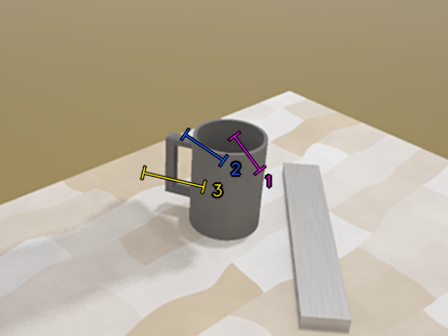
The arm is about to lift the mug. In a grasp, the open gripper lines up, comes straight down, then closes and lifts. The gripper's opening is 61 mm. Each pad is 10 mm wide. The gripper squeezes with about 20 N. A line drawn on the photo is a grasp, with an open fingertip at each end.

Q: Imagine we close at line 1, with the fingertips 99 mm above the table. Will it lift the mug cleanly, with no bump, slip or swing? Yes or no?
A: No
